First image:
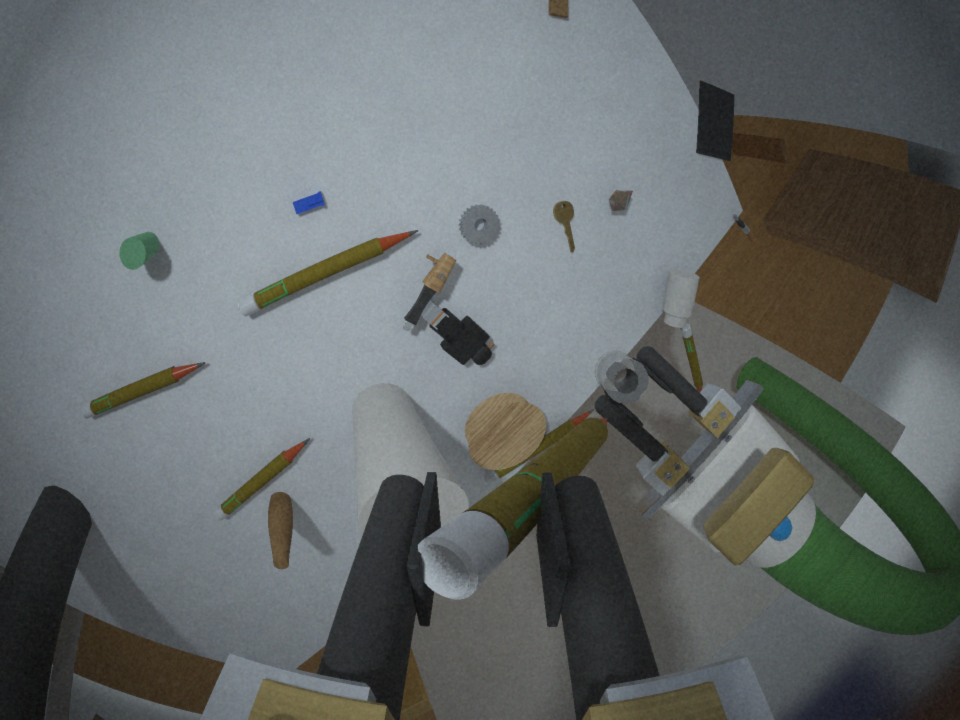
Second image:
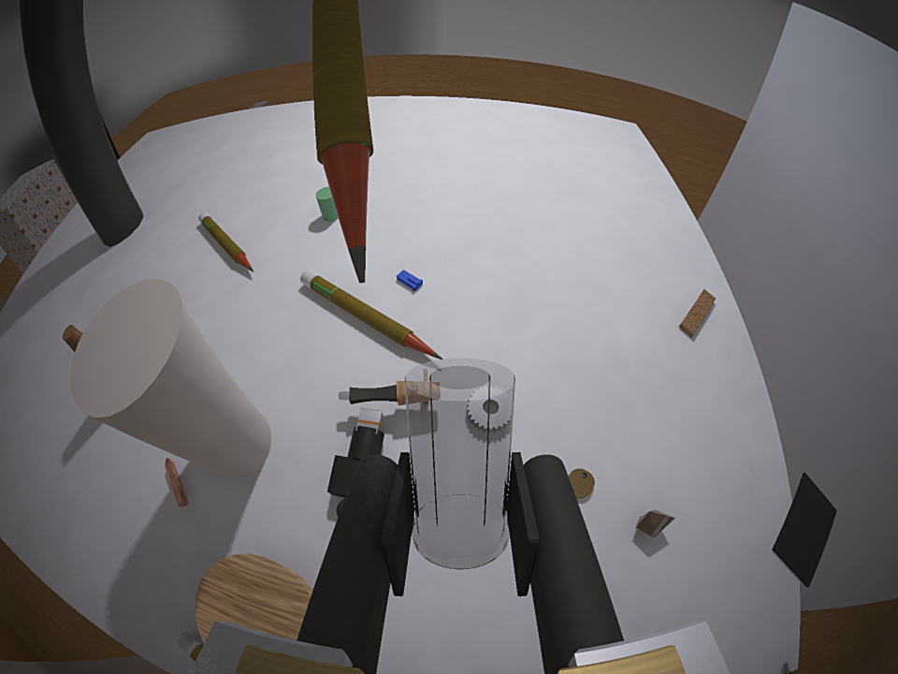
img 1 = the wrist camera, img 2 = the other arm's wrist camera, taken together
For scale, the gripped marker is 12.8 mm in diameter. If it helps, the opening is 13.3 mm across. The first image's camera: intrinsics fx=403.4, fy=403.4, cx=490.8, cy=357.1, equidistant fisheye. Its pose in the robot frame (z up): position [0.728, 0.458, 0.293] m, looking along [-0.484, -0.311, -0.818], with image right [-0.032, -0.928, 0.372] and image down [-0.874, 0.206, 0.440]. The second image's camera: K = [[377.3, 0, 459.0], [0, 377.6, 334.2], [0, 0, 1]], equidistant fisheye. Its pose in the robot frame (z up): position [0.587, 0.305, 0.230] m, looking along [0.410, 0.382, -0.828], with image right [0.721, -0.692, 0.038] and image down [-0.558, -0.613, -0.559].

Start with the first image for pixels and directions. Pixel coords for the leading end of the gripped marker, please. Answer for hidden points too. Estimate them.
[606, 418]
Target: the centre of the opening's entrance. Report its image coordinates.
[626, 381]
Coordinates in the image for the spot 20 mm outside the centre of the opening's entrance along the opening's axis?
[632, 386]
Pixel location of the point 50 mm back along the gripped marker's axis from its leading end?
[580, 444]
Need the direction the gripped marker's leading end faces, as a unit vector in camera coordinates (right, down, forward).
[0.45, -0.05, 0.89]
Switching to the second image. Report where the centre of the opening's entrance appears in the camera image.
[460, 376]
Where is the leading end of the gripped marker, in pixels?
[362, 282]
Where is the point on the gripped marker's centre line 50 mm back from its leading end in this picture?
[339, 83]
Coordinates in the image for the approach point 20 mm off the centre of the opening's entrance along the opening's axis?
[459, 285]
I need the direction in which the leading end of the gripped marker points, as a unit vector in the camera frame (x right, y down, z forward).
[0.17, 0.98, 0.05]
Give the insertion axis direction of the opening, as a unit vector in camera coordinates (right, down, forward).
[0.01, 0.96, 0.28]
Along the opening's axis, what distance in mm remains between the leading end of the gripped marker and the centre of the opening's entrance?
21.0 mm
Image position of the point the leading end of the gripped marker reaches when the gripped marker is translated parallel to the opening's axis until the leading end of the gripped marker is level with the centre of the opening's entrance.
[369, 377]
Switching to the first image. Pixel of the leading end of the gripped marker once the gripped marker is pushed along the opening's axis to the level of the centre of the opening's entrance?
[602, 410]
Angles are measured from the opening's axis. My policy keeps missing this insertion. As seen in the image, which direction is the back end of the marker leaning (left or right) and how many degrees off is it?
Left, 17 degrees
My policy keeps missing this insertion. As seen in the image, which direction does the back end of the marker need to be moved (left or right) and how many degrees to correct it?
Right, 17 degrees
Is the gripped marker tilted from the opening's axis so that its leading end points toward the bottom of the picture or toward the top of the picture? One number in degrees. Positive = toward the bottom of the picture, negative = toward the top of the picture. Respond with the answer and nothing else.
1
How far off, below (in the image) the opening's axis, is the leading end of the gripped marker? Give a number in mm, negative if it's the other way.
15.7
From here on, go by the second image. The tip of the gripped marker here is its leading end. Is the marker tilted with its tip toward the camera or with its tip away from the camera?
It's tilted 15° with its tip toward the camera.
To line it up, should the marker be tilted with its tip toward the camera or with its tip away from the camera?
Tilt it 15° with its tip away from the camera.
